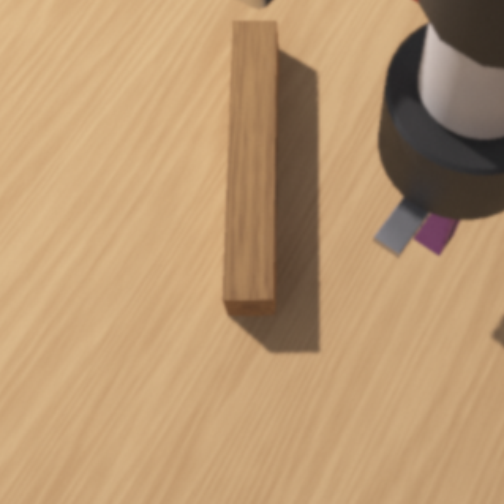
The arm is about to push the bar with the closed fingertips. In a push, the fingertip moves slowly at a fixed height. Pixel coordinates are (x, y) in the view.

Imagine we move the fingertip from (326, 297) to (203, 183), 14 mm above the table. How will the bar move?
It slides, and turns clockwise by about 35° (seen from above).
